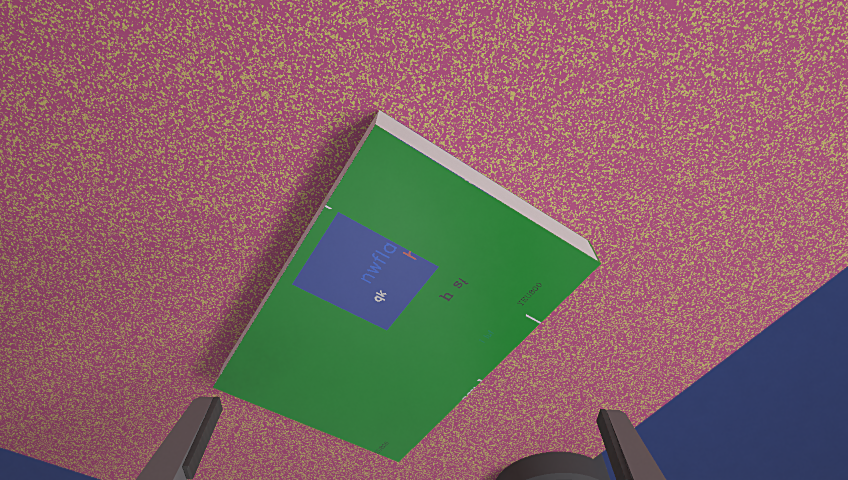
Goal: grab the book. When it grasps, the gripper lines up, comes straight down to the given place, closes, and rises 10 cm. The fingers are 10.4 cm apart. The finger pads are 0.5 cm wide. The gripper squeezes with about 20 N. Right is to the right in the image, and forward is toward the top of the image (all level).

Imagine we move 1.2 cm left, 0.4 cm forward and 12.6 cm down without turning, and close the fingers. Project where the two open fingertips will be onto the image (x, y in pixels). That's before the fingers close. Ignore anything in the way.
(286, 188) and (500, 196)

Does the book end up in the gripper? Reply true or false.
false

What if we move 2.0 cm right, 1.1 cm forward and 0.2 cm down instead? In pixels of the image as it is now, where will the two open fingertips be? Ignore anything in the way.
(290, 367) and (677, 380)

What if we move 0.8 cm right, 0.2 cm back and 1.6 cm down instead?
(268, 364) and (607, 375)
